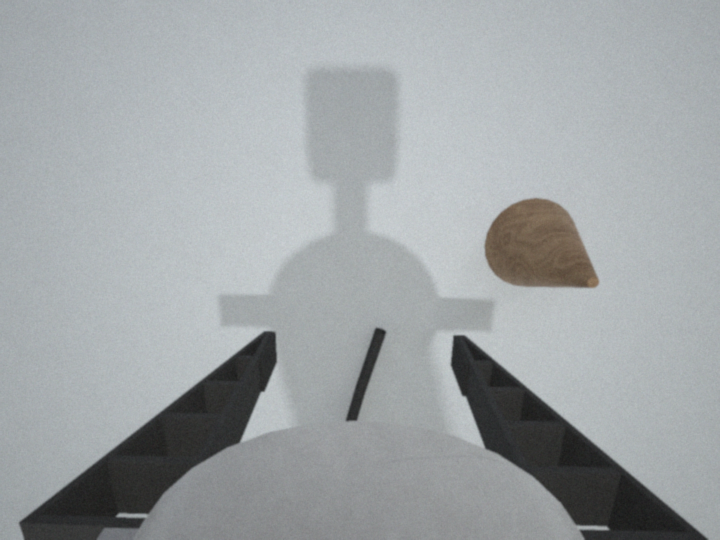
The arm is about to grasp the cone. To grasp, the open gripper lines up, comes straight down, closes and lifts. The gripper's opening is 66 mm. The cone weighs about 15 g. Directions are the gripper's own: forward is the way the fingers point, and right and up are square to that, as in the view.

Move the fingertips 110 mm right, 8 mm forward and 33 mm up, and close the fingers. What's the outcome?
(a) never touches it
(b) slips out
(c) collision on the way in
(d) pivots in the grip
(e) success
c

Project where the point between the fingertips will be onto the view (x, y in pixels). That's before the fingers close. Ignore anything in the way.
(664, 262)
